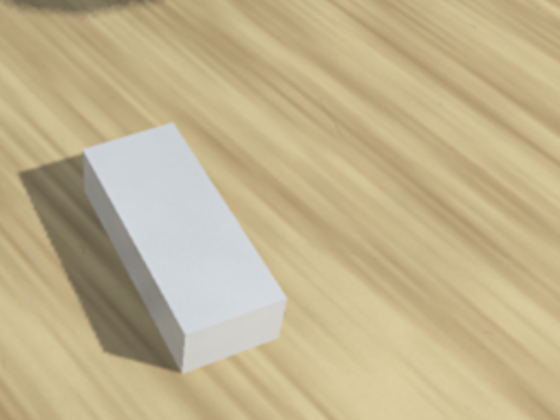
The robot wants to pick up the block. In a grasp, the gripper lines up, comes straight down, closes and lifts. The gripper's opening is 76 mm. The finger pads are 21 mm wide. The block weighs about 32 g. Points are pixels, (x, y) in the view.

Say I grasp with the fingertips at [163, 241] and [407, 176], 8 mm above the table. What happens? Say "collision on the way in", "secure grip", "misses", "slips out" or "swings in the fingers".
collision on the way in
